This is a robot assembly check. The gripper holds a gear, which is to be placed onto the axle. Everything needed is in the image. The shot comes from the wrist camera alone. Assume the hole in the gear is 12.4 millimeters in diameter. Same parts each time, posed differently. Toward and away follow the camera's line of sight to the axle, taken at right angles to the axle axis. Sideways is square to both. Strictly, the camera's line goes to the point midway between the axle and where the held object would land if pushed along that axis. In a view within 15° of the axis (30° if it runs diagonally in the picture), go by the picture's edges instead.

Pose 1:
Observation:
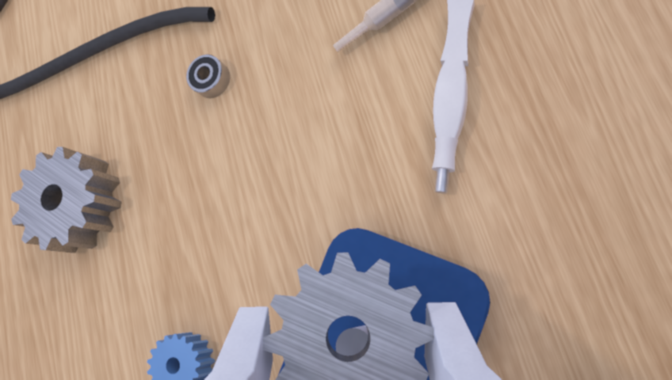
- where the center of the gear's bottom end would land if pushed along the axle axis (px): (354, 333)
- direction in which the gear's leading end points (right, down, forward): [0.02, 0.21, 0.98]
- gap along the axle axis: 7.6 mm

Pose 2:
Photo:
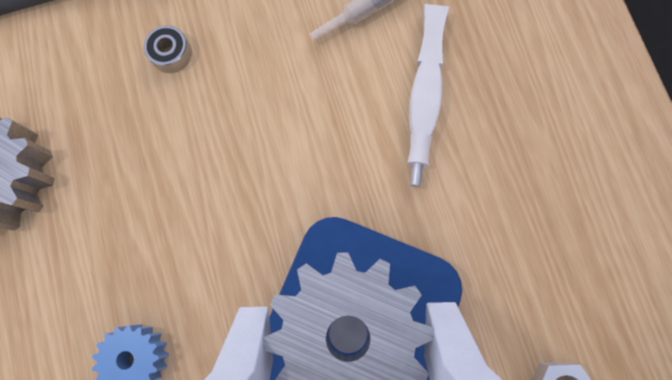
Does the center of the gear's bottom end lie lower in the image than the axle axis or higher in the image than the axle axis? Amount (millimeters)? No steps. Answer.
lower, 0.1 mm
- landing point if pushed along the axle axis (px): (348, 333)
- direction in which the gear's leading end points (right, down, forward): [0.02, 0.21, 0.98]
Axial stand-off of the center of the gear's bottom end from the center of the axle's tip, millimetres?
Hard to tell when looking along the axis: about 1 to 19 mm. A side view would help.

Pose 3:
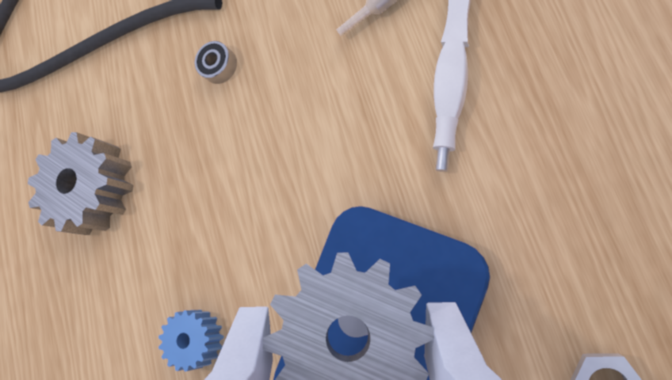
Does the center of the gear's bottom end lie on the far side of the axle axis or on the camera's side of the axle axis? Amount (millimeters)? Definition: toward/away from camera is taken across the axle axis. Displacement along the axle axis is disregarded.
camera's side, 0.1 mm
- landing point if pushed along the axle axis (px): (358, 332)
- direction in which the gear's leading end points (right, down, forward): [0.02, 0.21, 0.98]
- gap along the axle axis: 11.7 mm

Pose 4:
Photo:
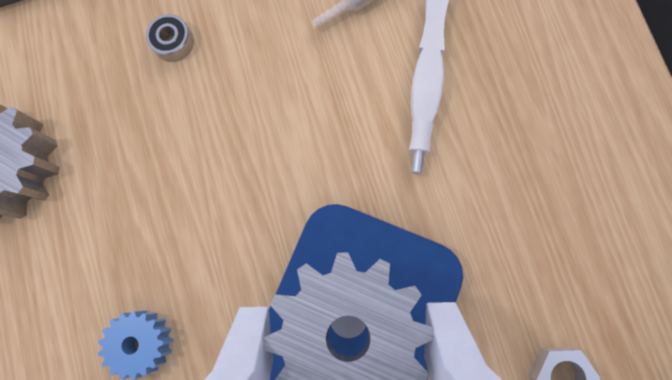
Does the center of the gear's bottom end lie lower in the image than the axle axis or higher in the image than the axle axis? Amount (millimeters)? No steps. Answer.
lower, 4.5 mm
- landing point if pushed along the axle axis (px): (348, 332)
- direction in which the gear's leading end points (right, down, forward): [0.02, 0.21, 0.98]
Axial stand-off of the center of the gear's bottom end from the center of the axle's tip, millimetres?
Hard to tell when looking along the axis: about 2 to 20 mm. A side view would help.

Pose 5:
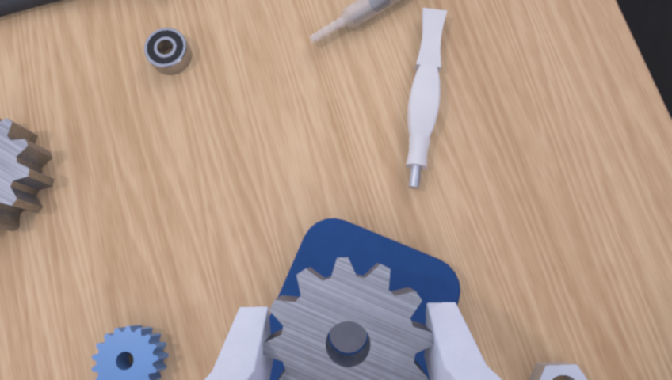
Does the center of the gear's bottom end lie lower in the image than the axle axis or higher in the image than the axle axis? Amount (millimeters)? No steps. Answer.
higher, 0.1 mm
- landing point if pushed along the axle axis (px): (348, 332)
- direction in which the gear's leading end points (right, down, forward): [0.02, 0.12, 0.99]
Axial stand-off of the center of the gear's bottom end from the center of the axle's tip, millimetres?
Hard to tell when looking along the axis: about 2 to 21 mm. A side view would help.

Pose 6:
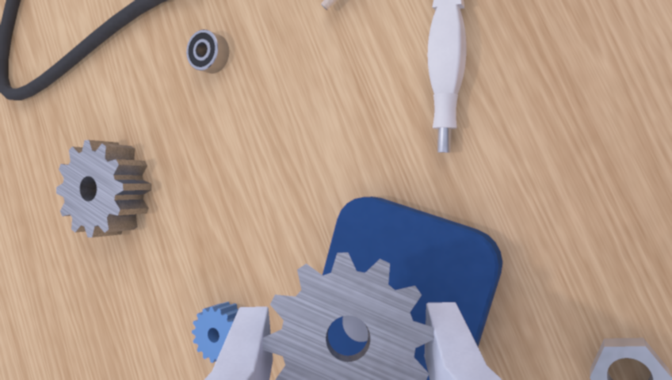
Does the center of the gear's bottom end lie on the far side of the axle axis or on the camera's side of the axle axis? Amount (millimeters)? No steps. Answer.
camera's side, 1.0 mm
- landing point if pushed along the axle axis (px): (363, 325)
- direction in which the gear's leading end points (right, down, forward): [0.02, 0.21, 0.98]
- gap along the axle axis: 11.8 mm

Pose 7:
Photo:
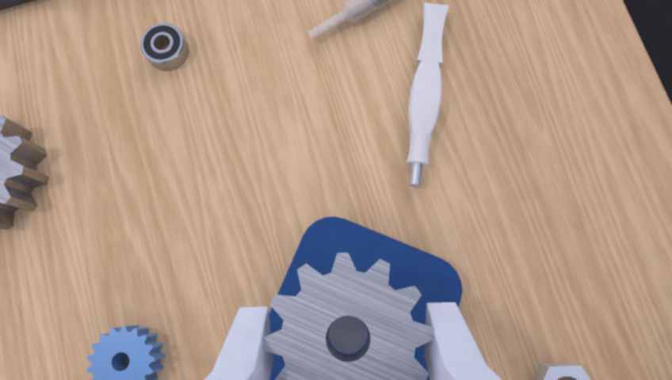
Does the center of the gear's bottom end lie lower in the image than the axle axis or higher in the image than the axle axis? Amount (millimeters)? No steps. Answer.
0.0 mm
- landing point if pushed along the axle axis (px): (347, 333)
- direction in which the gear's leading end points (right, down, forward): [0.02, 0.21, 0.98]
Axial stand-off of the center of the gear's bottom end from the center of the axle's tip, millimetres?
Hard to tell when looking along the axis: about 0 to 17 mm. A side view would help.
